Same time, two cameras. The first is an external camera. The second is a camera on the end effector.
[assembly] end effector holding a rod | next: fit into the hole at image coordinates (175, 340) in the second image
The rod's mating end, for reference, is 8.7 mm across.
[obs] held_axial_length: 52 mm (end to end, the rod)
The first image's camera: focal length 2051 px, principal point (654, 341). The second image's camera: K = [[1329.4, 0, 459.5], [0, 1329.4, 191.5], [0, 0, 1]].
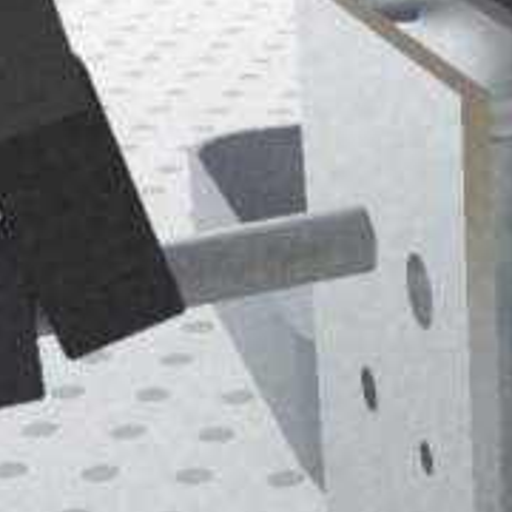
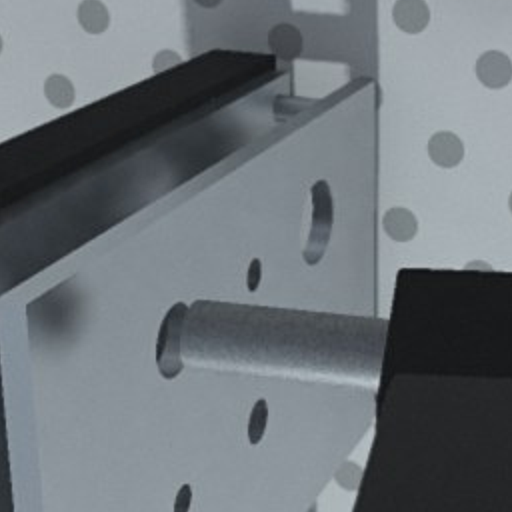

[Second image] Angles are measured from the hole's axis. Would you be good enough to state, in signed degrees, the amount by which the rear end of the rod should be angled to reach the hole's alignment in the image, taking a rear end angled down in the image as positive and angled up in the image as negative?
+2°

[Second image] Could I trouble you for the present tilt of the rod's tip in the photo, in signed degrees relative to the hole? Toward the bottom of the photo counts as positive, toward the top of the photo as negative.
+2°

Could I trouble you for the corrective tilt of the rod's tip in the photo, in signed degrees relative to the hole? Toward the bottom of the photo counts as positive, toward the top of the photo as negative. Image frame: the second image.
-2°

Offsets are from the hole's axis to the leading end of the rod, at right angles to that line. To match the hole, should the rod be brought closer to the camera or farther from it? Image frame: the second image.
Farther

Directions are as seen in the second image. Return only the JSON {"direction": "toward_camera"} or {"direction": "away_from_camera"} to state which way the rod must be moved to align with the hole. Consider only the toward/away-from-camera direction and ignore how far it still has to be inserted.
{"direction": "away_from_camera"}

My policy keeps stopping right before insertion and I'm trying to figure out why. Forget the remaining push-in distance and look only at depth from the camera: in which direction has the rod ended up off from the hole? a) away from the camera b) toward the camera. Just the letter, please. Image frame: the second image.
b

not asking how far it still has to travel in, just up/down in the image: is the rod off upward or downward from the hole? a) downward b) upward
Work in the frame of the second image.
b

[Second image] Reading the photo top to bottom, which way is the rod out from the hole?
Toward the top

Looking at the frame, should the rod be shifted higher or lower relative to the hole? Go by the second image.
Lower
